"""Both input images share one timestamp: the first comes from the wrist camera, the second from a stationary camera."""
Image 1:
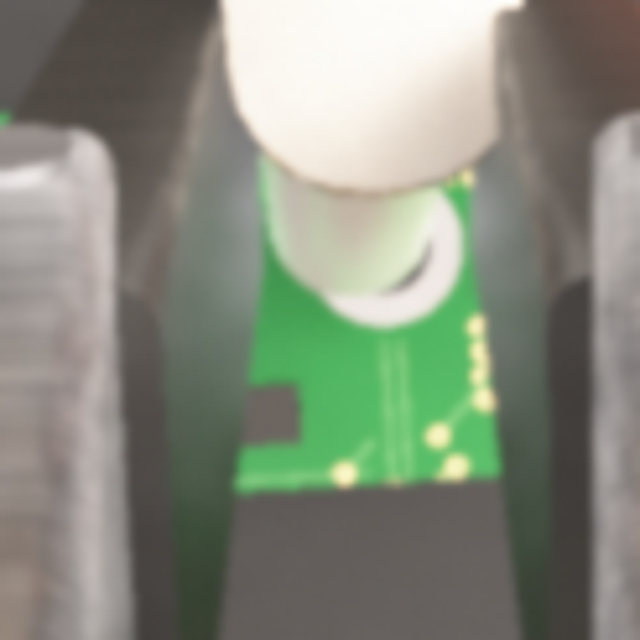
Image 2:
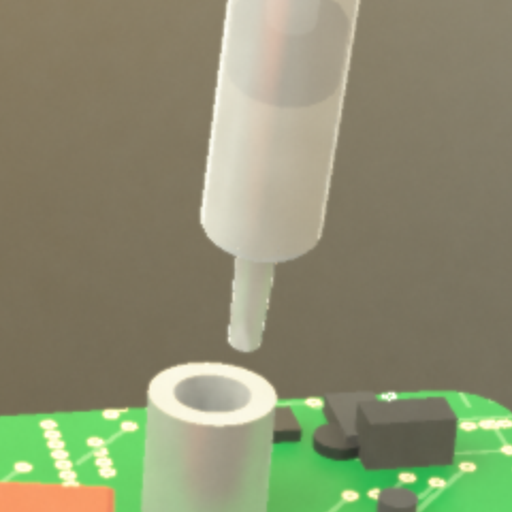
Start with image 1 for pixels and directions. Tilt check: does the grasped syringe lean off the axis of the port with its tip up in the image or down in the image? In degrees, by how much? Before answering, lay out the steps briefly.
Tip at (347, 256)
50 mm back along its center line: (356, 100)
If it were straight, that would be at (344, 336)
The difference has a component of 233.6 px up in the image
At about 17.63 px/mm, that's 233.6 / 17.63 = 13.3 mm
Its back end leans asin(13.3 / 50) = 15° that way, so its tip points down in the image
Answer: down, 15°
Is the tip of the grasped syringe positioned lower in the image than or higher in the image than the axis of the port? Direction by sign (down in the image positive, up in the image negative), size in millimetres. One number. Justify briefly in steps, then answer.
Tip at (347, 256), port at (383, 246)
Gap along the axis ≈ 5.8 mm
Pushed straight in, it lands at (348, 249)
Its miss has a component of 3.1 px down in the image
Scale that way ≈ 12.27 px/mm
Offset = 3.1 / 12.27 = 0.3 mm
Answer: 0.3
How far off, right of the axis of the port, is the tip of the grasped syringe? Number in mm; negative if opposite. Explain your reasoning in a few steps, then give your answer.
Tip at (347, 256), port at (383, 246)
Gap along the axis ≈ 5.8 mm
Pushed straight in, it lands at (348, 249)
Its miss has a component of 35.4 px left
Scale that way ≈ 12.22 px/mm
Offset = 35.4 / 12.22 = 2.9 mm
Answer: -2.9
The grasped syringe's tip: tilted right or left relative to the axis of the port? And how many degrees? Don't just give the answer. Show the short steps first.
Tip at (347, 256)
50 mm back along its center line: (356, 100)
If it were straight, that would be at (344, 336)
The difference has a component of 11.0 px right
At about 17.57 px/mm, that's 11.0 / 17.57 = 0.6 mm
Its back end leans asin(0.6 / 50) = 1° that way, so its tip points left
Answer: left, 1°
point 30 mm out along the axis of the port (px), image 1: (389, 284)
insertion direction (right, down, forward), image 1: [-0.02, 0.04, 1.00]
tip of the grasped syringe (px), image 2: (244, 340)
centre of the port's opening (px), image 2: (212, 393)
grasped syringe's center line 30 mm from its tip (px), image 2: (278, 104)
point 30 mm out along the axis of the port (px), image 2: (233, 118)
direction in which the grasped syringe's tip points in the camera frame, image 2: [-0.11, 0.73, 0.68]
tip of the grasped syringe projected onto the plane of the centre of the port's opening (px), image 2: (240, 391)
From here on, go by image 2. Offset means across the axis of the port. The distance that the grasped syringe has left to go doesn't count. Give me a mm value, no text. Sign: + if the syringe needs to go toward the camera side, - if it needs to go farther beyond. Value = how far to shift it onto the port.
0.9
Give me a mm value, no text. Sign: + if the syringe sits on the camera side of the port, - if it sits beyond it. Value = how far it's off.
-0.9
